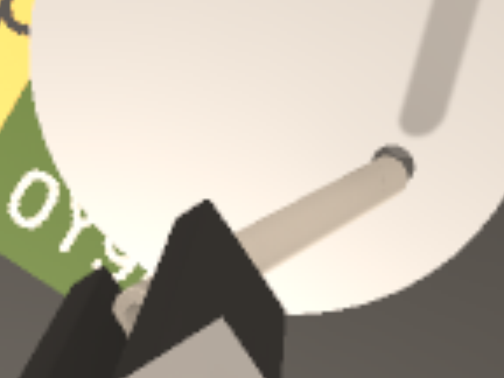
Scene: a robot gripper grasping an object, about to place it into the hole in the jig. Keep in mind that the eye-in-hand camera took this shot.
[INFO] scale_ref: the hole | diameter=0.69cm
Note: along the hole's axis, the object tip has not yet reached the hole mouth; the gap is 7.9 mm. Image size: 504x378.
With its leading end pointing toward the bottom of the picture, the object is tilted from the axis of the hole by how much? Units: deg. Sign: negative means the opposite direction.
-1
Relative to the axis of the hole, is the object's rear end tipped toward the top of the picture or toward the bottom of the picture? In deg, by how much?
down, 1 degree
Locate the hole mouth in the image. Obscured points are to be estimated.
(392, 166)
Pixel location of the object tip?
(387, 177)
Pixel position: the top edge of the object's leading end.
(387, 156)
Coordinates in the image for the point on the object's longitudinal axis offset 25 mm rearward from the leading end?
(318, 215)
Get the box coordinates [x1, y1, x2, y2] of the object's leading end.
[368, 156, 407, 197]
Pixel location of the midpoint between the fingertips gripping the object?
(179, 297)
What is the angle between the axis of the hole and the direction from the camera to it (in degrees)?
13 degrees
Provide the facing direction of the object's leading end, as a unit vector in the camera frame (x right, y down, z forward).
[0.44, -0.18, 0.88]
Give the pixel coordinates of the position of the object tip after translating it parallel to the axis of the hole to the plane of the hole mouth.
(392, 166)
